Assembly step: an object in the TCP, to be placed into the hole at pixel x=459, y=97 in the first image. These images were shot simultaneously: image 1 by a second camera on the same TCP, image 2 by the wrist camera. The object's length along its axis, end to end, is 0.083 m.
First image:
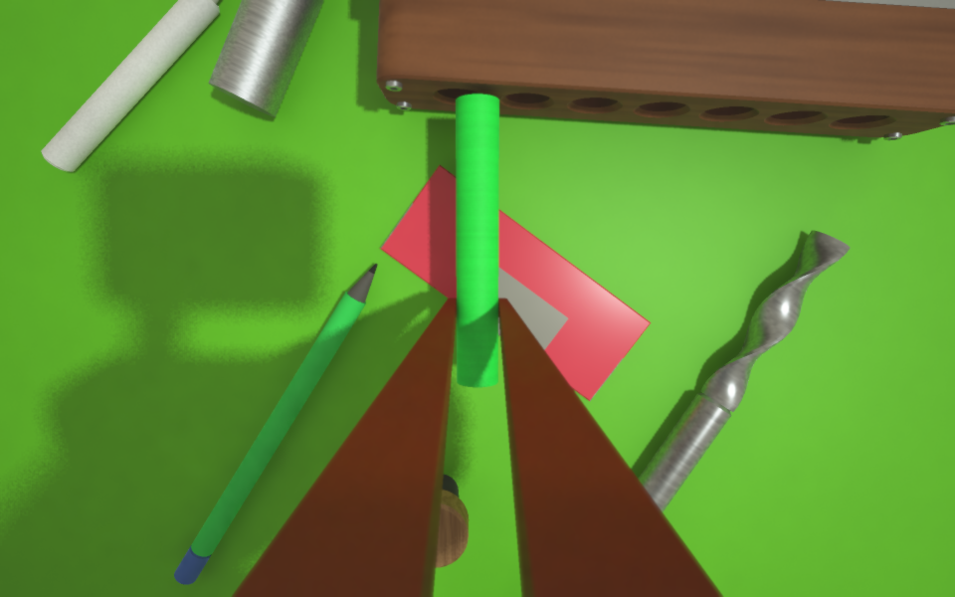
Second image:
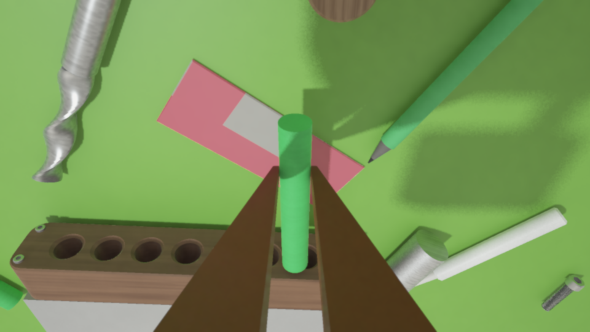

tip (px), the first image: [477, 100]
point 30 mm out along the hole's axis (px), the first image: [454, 199]
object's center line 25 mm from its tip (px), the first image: [477, 188]
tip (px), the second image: [295, 262]
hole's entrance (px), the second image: [305, 256]
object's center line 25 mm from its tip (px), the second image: [295, 228]
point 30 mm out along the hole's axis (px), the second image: [310, 216]
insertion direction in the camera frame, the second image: [-0.06, 0.77, 0.63]
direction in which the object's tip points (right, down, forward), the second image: [0.00, 0.78, 0.63]
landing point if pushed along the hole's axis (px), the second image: [294, 264]
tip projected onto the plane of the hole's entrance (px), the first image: [477, 93]
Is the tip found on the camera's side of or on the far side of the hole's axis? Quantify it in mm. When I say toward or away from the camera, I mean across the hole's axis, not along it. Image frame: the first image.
camera's side, 5.6 mm
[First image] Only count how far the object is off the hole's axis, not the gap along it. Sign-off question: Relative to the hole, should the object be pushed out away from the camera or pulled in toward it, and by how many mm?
Out away from the camera, 5.6 mm
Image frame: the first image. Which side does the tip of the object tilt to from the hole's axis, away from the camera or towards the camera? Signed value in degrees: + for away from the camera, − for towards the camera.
0
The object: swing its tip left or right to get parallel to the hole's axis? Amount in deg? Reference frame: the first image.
right, 3°
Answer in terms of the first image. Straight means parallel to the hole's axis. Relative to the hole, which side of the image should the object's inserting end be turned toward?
Right
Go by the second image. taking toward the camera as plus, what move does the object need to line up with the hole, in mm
-5.9 mm
